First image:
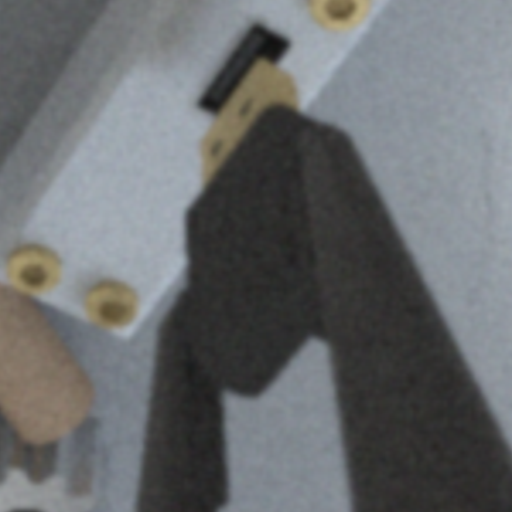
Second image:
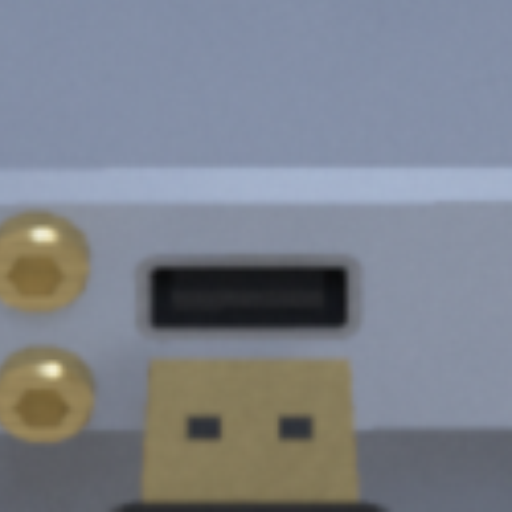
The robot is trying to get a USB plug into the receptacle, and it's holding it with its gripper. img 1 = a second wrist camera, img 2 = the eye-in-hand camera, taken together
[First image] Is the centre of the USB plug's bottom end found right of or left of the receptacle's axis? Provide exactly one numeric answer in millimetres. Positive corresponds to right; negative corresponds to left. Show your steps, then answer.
Tip at [246, 109], receptacle at [243, 74]
Gap along the axis ≈ 7.3 mm
Pushed straight in, it lands at [243, 74]
Its miss has a component of 0.1 px right
Scale that way ≈ 9.13 px/mm
Offset = 0.1 / 9.13 = 0.0 mm
So: 0.0
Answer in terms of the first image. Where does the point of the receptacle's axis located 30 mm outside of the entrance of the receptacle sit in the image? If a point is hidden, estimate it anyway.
[258, 239]
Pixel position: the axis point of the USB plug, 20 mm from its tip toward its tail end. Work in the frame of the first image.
[259, 221]
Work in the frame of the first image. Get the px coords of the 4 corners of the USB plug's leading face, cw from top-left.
[259, 56], [296, 76], [234, 158], [198, 140]
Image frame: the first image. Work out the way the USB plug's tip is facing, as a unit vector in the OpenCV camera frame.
[-0.01, -0.49, 0.87]
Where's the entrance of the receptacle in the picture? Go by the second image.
[248, 297]
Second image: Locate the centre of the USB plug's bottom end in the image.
[249, 384]
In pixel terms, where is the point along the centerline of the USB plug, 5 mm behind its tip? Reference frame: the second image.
[249, 448]
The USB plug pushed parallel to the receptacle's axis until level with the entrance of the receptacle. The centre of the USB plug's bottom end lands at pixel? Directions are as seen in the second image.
[249, 297]
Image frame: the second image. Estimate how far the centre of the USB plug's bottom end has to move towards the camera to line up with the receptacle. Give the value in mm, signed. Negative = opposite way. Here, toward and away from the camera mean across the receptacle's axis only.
0.0
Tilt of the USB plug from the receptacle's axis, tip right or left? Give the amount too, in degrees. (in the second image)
0°
